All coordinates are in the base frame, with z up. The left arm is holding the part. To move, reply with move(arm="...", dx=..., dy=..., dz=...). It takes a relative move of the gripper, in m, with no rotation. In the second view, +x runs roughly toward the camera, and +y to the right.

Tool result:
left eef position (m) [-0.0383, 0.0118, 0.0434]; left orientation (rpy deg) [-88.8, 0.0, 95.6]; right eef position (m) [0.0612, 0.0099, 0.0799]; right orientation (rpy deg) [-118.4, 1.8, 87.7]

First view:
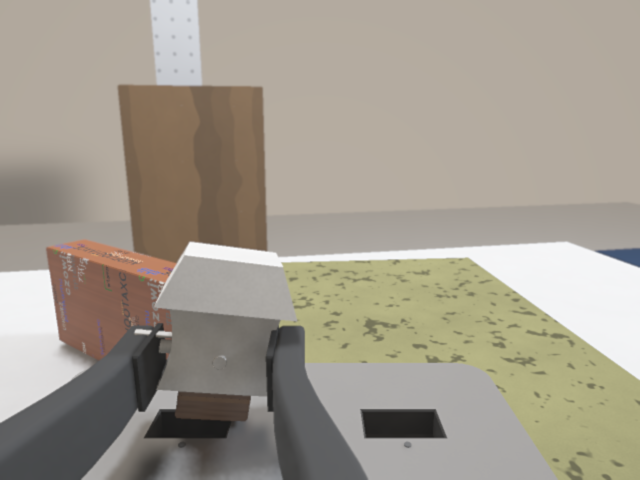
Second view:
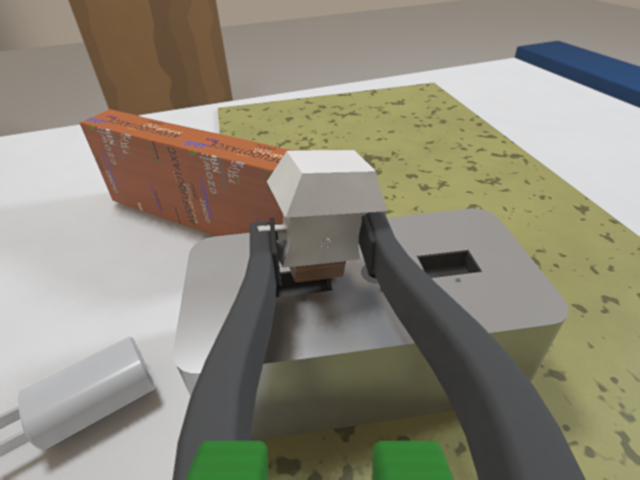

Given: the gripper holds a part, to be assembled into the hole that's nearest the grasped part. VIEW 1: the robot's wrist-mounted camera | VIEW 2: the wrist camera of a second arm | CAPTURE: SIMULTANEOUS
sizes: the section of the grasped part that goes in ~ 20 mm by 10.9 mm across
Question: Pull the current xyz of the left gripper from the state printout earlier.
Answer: [-0.0383, 0.0118, 0.0434]
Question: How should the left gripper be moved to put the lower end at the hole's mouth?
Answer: move(arm="left", dx=0.0024, dy=-0.0055, dz=-0.0029)
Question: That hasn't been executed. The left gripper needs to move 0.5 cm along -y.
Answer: move(arm="left", dx=0.0000, dy=-0.0050, dz=0.0000)
